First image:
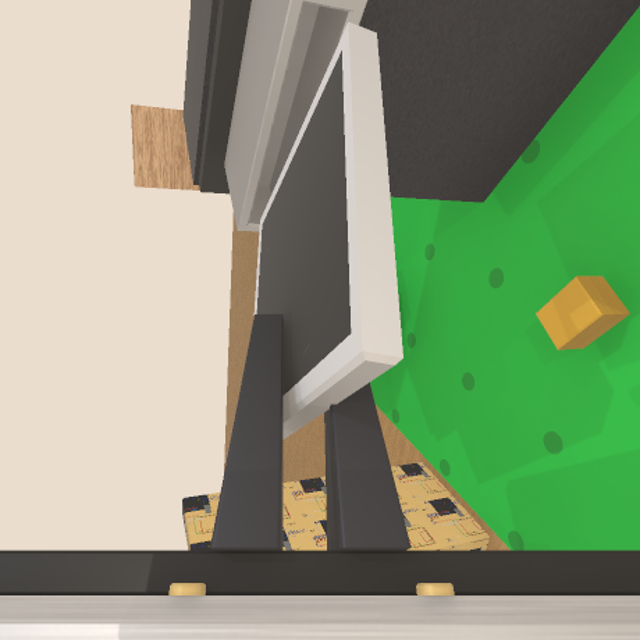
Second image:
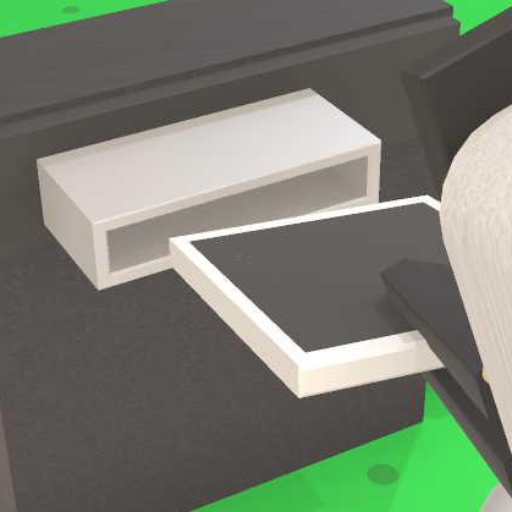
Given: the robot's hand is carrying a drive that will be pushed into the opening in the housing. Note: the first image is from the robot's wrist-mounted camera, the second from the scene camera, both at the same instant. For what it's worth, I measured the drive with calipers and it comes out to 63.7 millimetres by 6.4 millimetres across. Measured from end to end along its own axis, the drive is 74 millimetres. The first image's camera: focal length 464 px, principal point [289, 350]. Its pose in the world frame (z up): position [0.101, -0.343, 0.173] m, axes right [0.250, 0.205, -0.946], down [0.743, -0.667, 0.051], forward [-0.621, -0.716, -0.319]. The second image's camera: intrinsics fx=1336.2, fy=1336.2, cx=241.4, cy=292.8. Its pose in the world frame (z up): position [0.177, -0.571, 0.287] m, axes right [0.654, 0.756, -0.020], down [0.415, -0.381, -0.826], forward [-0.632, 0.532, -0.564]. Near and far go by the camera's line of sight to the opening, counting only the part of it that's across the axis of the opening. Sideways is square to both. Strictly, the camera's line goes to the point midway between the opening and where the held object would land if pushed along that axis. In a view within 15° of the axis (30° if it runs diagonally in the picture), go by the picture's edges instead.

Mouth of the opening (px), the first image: [289, 140]
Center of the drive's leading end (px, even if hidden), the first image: [305, 144]
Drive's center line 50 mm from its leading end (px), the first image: [303, 313]
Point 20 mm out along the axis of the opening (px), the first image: [304, 189]
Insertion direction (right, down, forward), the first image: [-0.20, -0.87, 0.45]
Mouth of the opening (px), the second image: [244, 213]
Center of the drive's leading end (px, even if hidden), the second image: [301, 228]
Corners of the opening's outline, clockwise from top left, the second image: [108, 232], [369, 157], [368, 196], [112, 274]
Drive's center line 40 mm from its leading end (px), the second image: [379, 287]
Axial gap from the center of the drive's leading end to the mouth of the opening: 12.2 mm
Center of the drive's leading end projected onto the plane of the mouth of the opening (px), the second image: [274, 204]
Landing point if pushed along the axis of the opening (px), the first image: [296, 114]

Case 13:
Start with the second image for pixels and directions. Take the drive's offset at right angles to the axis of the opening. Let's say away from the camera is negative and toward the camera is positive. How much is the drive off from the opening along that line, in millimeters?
-4.9 mm

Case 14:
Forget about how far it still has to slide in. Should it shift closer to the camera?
Yes

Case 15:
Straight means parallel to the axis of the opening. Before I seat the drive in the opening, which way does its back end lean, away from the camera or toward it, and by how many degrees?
Toward the camera, by 13 degrees.

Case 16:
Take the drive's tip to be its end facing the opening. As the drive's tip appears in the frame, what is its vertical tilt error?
Tip tilted down

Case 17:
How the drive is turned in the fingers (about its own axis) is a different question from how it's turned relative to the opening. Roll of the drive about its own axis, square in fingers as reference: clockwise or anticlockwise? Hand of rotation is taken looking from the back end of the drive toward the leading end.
Clockwise

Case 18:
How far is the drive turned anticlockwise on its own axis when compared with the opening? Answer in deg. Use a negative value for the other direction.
-4

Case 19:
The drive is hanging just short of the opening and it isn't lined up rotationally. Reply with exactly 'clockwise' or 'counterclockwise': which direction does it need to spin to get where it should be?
counterclockwise
